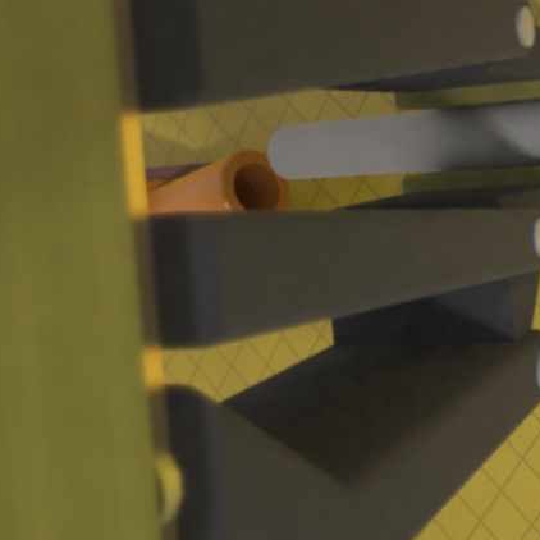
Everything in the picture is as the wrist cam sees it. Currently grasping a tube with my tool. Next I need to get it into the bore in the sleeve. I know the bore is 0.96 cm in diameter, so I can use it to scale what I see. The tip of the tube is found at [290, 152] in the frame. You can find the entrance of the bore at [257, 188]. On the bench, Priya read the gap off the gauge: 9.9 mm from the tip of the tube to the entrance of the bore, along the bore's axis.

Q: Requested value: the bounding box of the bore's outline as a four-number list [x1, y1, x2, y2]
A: [233, 162, 279, 215]
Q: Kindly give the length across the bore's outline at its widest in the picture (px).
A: 55
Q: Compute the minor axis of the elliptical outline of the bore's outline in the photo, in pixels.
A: 44
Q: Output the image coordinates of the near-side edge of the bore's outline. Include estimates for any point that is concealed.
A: [236, 197]
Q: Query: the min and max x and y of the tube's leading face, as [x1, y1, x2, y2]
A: [267, 125, 311, 179]
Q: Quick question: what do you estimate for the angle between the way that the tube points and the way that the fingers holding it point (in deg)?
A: 72
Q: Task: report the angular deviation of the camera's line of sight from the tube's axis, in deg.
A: 40
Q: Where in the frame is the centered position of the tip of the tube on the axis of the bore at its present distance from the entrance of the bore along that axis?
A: [293, 173]
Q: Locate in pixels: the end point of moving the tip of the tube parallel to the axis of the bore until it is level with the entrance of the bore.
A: [254, 167]
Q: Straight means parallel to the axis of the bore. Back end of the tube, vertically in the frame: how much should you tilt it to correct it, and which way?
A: 12°, up
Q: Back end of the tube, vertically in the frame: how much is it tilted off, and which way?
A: 12°, down
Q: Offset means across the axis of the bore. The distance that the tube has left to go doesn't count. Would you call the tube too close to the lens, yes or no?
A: No
